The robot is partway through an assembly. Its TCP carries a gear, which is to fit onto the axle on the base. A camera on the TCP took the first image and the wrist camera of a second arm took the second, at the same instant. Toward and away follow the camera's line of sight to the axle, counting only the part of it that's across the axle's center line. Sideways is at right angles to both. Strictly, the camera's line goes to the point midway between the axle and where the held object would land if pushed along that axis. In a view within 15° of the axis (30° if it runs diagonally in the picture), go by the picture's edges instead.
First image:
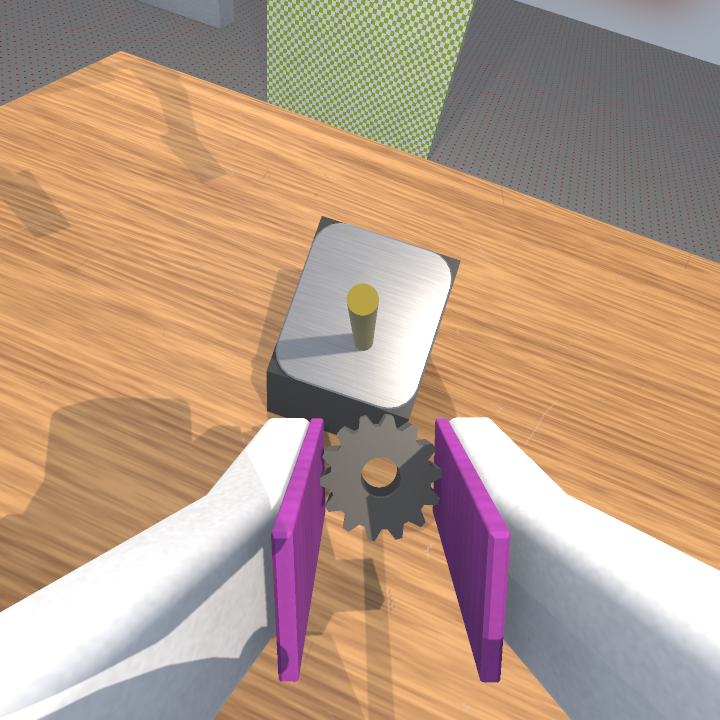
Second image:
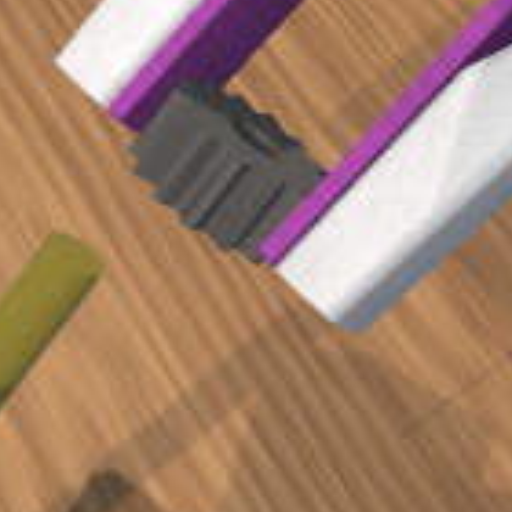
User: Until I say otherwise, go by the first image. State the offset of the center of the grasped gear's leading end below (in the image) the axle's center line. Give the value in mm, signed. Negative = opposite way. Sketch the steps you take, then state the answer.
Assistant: Leading end at (379, 469), axle at (362, 299)
Gap along the axis ≈ 0.5 mm
Pushed straight on, it lands at (379, 468)
Its miss has a component of 169.2 px toward the bottom of the picture
Scale that way ≈ 5.08 px/mm
Offset = 169.2 / 5.08 = 33.3 mm
Final answer: 33.3
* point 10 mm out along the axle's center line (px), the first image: (362, 286)
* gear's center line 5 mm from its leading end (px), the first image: (379, 473)
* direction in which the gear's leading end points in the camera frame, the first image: [0.01, 0.09, 1.00]
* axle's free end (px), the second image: (76, 253)
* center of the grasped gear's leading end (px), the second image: (207, 201)
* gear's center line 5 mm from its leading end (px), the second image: (233, 168)
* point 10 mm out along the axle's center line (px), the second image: (135, 175)
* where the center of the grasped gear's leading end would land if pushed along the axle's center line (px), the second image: (204, 205)
